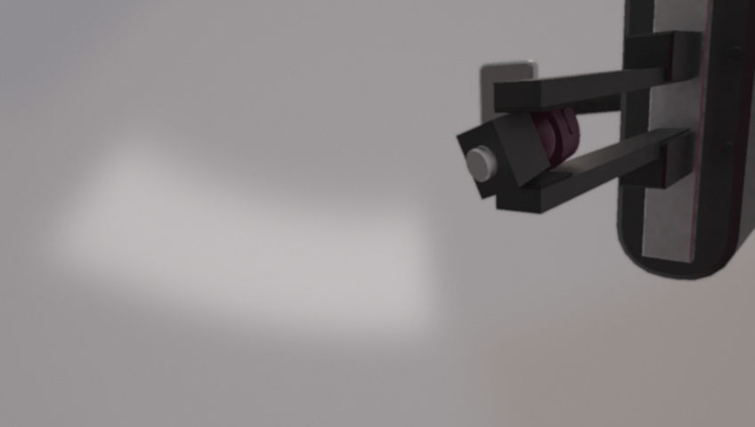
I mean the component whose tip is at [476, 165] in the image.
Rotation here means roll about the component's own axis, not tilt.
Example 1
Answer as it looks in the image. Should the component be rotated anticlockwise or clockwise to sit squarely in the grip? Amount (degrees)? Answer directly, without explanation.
21.2 degrees clockwise
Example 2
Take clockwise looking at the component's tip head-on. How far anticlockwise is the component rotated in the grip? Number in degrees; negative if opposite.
+21.2
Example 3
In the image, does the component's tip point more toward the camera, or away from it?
Toward
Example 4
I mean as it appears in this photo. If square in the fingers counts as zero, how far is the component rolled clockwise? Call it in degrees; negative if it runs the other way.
-21.2
